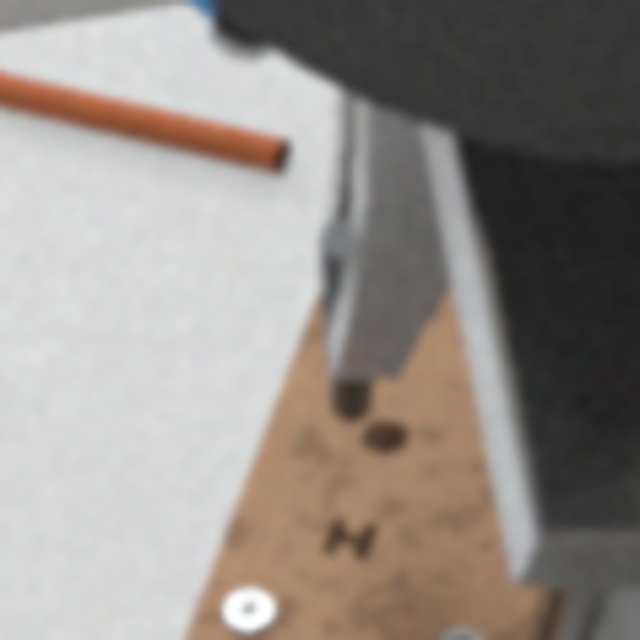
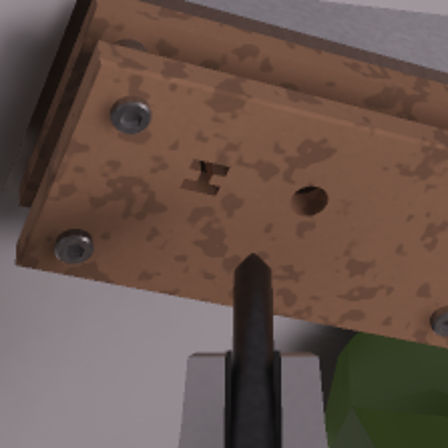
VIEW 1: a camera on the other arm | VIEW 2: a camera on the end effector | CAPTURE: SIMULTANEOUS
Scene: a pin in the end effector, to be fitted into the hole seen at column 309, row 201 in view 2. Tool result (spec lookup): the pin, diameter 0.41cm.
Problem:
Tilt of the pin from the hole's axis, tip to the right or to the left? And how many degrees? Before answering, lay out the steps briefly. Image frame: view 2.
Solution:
Tip at (253, 257)
20 mm back along its center line: (253, 413)
If it were straight, that would be at (282, 411)
The difference has a component of 29.6 px to the left
At about 10.78 px/mm, that's 29.6 / 10.78 = 2.7 mm
Its tail end leans asin(2.7 / 20) = 8° that way, so its tip points to the right
=> 8° right
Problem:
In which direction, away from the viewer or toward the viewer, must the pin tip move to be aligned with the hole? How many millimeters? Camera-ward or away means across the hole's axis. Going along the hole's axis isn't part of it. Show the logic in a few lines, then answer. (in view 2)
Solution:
View 2: tip at (253, 257), hole at (309, 201)
View 1: tip at (352, 419), hole at (385, 436)
Let g be the gap along the axis, d the offset away from view 2's camera, and s the offset to the right in view 2
s ≈ -7.6 mm
In view 2 it looks 4.2 mm out along the axis: 0.68 g + 0.73 d + 0.03 s = 4.2
In view 1 it looks -2.9 mm across the axis (right is positive): 0.96 d - 0.27 s = -2.9
Solving: g = 12.0 mm, d = -5.2 mm
=> 5.2 mm away
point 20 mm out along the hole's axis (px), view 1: (375, 288)
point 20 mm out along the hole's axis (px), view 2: (343, 330)
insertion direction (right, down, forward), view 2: [-0.14, -0.50, 0.86]
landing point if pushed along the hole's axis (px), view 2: (238, 184)
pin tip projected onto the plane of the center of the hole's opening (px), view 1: (359, 505)
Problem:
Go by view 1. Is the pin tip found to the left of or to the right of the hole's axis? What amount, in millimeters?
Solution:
3.0 mm left
